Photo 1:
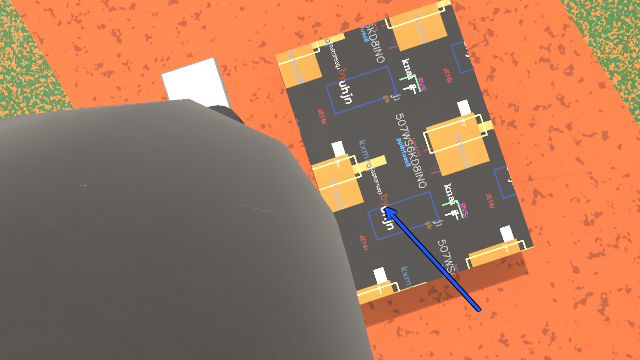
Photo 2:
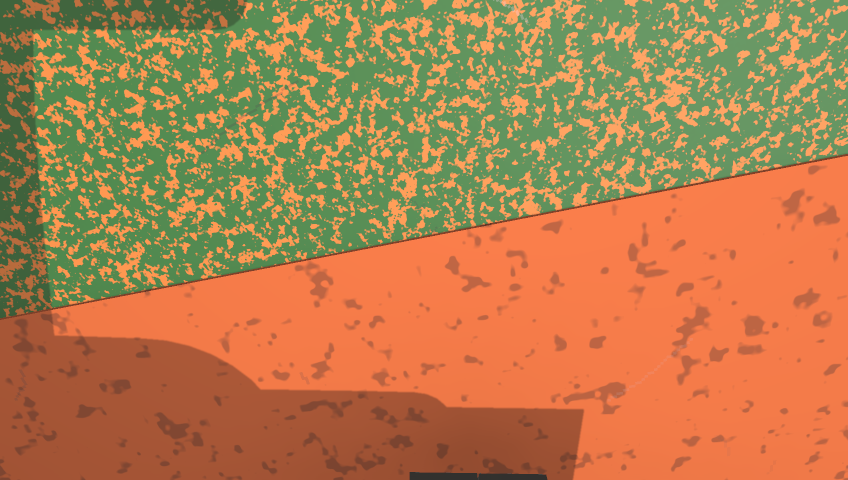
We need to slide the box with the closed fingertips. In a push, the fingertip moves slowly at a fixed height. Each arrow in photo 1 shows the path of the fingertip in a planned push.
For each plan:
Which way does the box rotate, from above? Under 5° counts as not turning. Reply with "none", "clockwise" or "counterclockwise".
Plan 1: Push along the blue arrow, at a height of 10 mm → clockwise
